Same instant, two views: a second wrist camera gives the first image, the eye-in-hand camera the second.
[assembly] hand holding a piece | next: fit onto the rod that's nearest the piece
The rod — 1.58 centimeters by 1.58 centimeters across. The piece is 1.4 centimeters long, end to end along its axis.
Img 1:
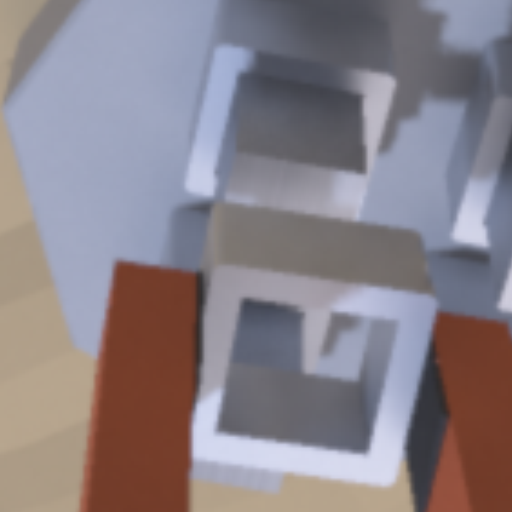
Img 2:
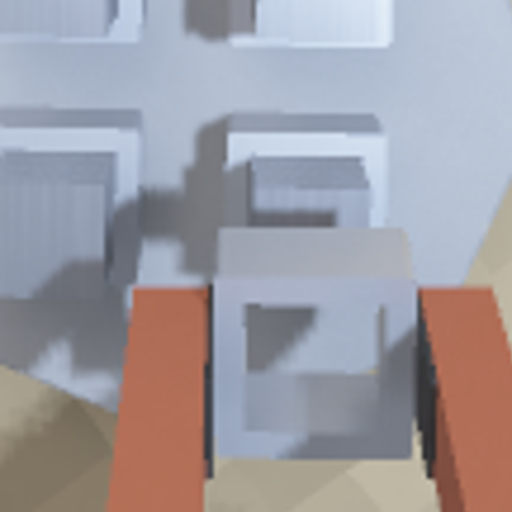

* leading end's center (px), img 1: (299,306)
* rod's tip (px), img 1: (288,216)
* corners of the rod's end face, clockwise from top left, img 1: (236,151), (367,175), (338,280), (210,257)
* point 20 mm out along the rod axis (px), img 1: (287,327)
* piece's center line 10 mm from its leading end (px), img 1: (304,357)
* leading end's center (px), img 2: (311,313)
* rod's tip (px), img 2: (310,246)
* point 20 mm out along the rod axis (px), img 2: (318,294)
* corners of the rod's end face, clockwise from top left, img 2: (253,187), (371,190), (368,305), (250,302)
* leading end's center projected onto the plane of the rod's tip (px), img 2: (304,265)
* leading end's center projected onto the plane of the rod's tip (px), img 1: (298,200)
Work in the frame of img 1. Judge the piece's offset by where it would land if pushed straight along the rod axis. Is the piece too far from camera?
No
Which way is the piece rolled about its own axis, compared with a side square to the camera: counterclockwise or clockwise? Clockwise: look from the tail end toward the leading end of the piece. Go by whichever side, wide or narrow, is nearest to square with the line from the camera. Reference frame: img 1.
clockwise
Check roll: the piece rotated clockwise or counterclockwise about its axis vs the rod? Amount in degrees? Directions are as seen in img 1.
counterclockwise, 1.2°
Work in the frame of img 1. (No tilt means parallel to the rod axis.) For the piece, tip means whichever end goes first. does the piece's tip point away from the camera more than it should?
yes
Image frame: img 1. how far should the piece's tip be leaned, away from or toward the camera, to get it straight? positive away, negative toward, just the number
-8.2°
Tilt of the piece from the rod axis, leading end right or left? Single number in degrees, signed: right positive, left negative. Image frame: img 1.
-2.8
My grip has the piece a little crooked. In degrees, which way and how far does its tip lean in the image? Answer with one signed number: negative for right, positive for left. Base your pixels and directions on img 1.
2.8°
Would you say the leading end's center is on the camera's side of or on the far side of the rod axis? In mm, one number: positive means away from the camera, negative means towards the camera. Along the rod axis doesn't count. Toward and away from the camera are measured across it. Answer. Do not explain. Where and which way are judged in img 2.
2
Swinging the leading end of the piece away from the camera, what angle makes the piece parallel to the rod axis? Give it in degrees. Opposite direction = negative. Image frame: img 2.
8.3
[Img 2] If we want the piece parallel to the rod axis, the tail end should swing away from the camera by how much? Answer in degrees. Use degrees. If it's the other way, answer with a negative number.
-8.3
